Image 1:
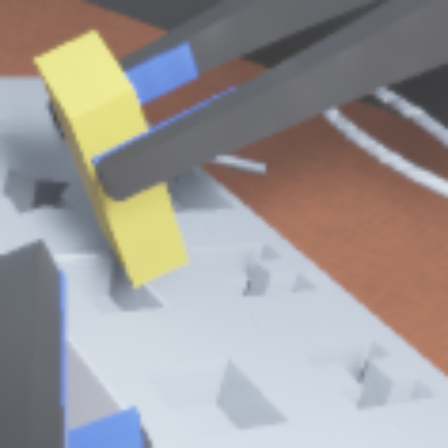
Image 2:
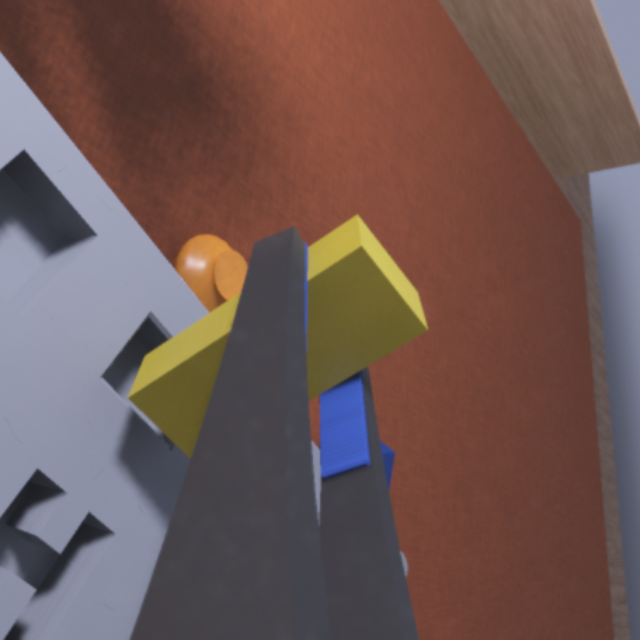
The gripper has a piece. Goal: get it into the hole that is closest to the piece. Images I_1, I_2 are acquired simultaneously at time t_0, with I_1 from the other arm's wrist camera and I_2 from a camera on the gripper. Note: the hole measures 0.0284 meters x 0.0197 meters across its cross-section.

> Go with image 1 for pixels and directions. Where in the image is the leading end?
(143, 244)

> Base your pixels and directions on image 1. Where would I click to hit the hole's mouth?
(110, 280)

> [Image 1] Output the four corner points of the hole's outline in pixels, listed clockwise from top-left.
(56, 257), (117, 252), (166, 305), (102, 311)

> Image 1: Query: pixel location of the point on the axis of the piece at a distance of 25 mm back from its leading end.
(122, 184)

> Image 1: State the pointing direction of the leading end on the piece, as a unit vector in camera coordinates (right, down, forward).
[0.27, 0.64, 0.72]

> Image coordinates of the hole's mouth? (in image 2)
(161, 381)

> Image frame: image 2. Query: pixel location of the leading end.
(171, 410)

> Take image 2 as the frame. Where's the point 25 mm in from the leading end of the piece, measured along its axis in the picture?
(251, 359)

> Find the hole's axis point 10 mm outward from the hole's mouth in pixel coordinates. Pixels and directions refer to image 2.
(186, 383)

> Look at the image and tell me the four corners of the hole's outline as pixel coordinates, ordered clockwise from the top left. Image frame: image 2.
(150, 316), (209, 384), (171, 445), (104, 377)

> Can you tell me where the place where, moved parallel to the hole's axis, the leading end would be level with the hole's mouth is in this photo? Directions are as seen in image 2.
(143, 406)

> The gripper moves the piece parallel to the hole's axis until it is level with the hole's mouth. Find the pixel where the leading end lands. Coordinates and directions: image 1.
(135, 278)

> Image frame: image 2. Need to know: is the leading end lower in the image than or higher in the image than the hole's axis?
Lower

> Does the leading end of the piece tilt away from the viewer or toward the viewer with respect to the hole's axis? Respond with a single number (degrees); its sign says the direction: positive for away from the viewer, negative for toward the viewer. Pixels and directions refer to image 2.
-11

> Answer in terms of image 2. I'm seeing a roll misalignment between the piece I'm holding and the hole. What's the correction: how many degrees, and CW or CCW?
6° CCW

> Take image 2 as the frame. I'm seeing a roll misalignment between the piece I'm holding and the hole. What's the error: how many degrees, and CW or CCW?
6° CW

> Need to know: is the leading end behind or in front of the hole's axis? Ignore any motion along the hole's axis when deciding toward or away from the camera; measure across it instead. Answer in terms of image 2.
In front

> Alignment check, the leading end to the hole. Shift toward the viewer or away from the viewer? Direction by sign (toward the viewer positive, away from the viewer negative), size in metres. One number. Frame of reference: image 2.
-0.0043

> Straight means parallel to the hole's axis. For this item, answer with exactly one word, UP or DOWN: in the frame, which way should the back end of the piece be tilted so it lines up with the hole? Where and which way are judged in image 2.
DOWN

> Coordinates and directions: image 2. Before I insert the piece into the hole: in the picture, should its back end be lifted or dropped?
Dropped

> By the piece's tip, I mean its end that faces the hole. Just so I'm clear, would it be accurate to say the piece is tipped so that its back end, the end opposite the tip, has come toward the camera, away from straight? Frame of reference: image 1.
Yes

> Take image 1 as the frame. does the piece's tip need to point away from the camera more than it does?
no
